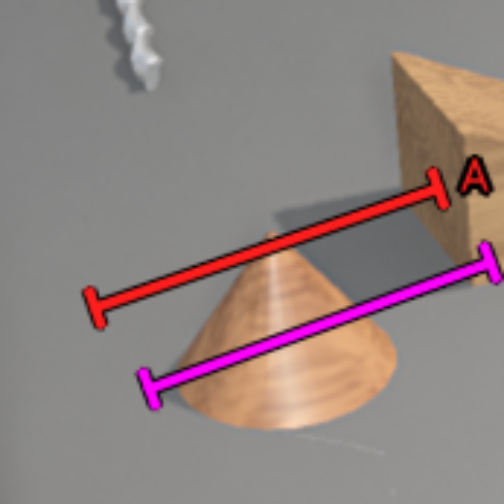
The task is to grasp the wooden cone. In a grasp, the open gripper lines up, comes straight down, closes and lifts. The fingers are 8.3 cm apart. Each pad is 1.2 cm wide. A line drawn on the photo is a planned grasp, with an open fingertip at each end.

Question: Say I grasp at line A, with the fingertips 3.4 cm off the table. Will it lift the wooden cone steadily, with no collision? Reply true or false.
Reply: false
